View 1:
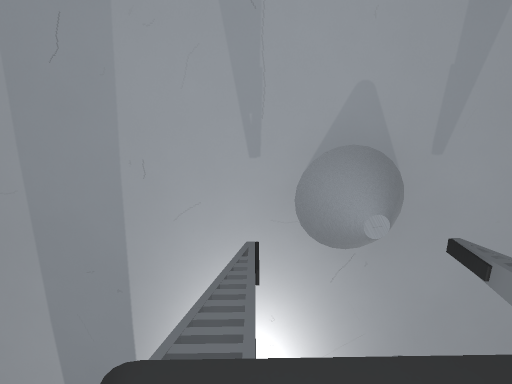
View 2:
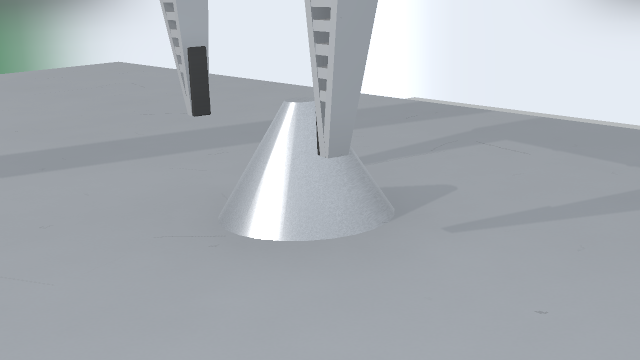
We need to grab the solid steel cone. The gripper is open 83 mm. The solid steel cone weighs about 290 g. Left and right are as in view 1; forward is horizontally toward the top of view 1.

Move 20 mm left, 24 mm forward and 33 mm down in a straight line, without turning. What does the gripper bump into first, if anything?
The solid steel cone
